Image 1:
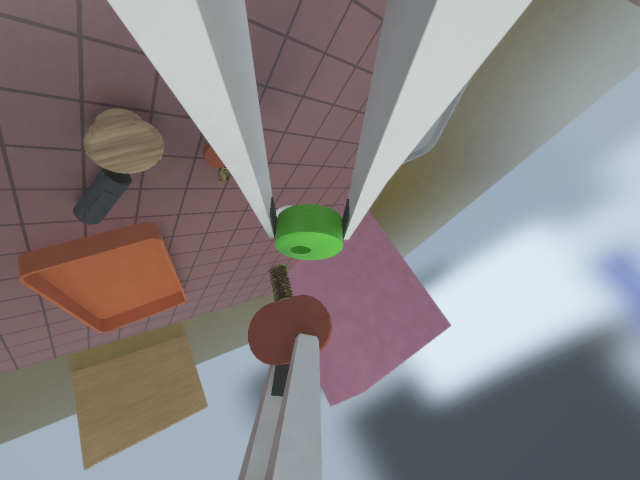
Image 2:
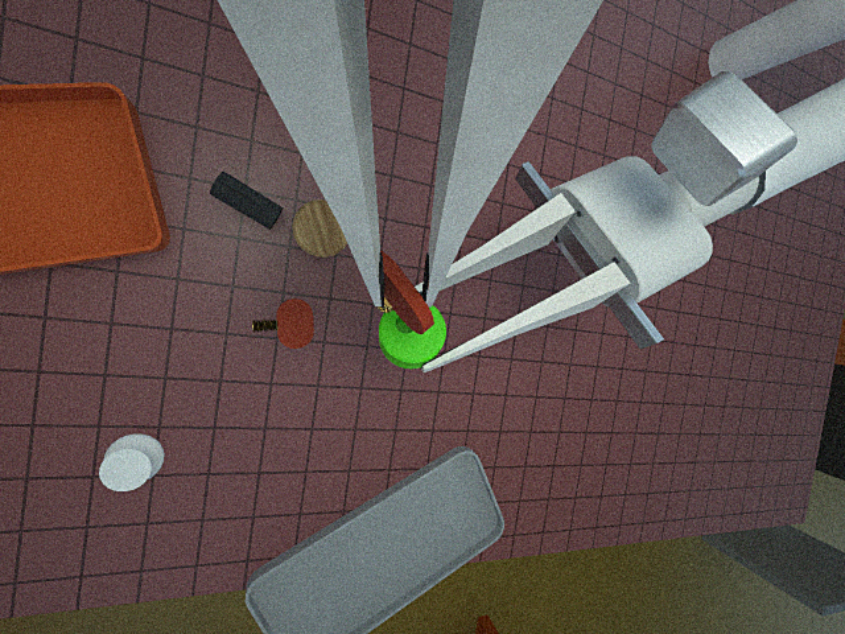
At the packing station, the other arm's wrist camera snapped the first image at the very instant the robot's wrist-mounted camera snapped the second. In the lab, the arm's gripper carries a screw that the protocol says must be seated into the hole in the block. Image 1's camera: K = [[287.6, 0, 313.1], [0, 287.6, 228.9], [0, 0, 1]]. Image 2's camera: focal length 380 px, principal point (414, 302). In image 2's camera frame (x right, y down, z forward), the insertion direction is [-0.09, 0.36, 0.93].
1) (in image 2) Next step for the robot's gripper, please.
Tilt the screw's back end 10° left and 12° farther from the camera, pivoting on its tip. Shift the screw 10.9 mm right and 6.6 mm closer to the camera. Then push it straight in.
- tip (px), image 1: (277, 268)
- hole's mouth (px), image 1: (300, 250)
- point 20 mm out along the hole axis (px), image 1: (299, 288)
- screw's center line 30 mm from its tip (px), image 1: (289, 326)
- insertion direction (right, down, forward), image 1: [0.02, -0.89, 0.45]
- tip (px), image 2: (386, 303)
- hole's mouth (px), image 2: (405, 323)
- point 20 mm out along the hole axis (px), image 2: (408, 310)
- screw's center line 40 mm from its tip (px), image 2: (402, 288)
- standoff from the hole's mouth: 8.2 mm
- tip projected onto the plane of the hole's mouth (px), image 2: (386, 308)
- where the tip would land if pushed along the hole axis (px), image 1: (278, 253)
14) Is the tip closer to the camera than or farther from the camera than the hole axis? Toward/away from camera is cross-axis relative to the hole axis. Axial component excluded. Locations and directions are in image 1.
farther
